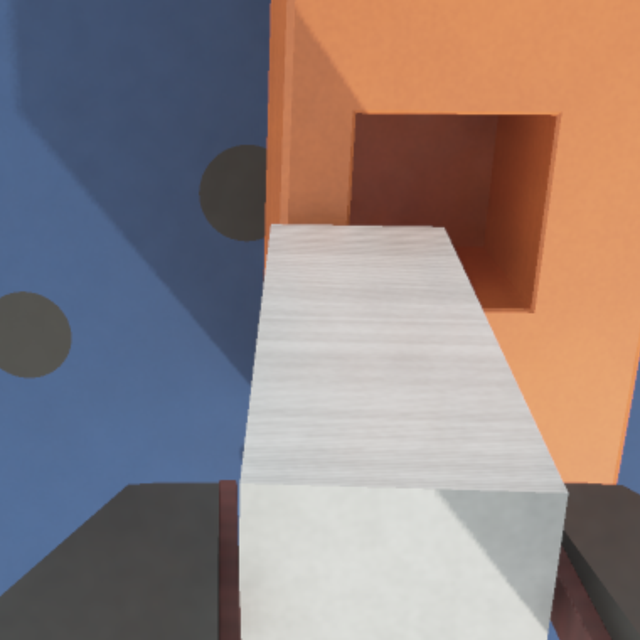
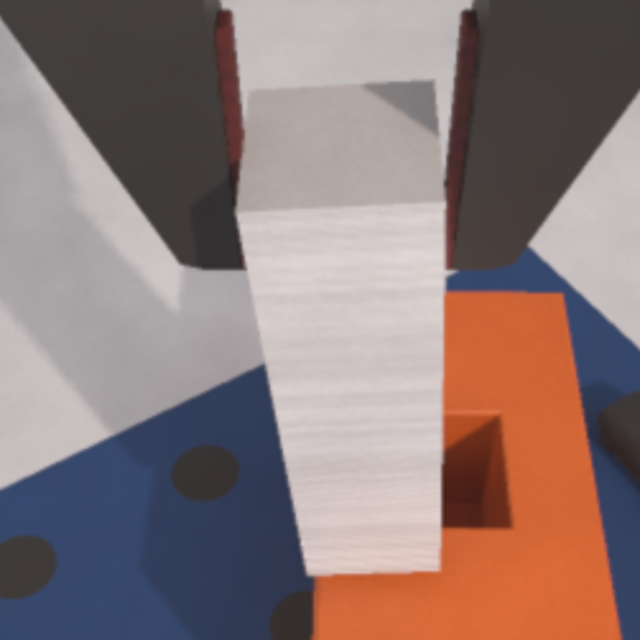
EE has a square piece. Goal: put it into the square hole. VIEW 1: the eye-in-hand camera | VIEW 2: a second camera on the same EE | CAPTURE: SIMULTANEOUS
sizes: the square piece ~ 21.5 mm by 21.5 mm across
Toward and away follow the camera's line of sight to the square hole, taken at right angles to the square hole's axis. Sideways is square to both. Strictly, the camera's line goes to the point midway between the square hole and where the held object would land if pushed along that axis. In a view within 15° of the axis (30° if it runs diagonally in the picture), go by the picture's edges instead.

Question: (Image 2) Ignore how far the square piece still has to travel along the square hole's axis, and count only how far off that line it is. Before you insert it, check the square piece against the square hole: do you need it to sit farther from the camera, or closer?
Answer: Farther
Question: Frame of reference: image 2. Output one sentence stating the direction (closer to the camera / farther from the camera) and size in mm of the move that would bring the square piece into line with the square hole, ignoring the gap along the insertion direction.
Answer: Move it 12.7 mm farther from the camera.
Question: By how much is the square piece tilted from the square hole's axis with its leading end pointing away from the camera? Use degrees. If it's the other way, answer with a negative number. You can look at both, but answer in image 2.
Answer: -1
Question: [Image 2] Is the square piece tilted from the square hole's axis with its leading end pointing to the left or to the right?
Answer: Right
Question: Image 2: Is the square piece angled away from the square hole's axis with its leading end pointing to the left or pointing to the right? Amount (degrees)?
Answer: 4 degrees right
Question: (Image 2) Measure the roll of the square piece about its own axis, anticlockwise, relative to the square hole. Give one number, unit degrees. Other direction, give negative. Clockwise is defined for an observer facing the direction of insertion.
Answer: 0
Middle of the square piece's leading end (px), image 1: (352, 308)
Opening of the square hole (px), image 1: (447, 215)
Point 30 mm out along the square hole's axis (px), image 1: (498, 285)
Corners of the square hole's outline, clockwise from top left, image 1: (356, 113), (557, 115), (531, 309), (344, 308)
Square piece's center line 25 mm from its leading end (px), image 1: (361, 376)
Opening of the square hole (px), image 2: (436, 467)
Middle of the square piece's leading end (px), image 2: (372, 516)
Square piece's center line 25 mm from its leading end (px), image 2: (364, 426)
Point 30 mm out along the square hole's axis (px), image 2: (450, 356)
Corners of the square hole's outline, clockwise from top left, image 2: (367, 411), (499, 412), (512, 527), (367, 526)
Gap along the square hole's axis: 2.2 mm
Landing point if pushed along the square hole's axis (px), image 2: (372, 523)
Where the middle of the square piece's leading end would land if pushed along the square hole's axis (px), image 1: (351, 303)
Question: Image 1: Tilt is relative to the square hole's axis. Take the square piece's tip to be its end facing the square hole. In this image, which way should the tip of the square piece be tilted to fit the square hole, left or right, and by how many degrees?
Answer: Left, 3 degrees
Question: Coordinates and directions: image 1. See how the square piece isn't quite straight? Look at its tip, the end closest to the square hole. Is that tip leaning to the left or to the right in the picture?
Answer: Right
